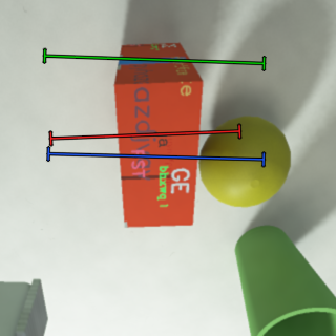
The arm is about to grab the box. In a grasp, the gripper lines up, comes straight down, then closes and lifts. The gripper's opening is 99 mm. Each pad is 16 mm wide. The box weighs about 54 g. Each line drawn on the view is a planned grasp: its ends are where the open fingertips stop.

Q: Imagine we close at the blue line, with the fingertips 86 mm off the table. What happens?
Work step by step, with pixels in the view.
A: Open fingertips: (48, 153) and (263, 159)
Way in: clear.
The fingers overlap it by 7 mm from their tips.
Width at the pads: 35 mm
Once gripped, the pads press on it head-on.
Weight: about 54 g
Center of mass: (154, 127), 1 mm horizontally from the middle of where it's gripped
The pads can hold that.
Answer: It's held firmly, and lifts cleanly.
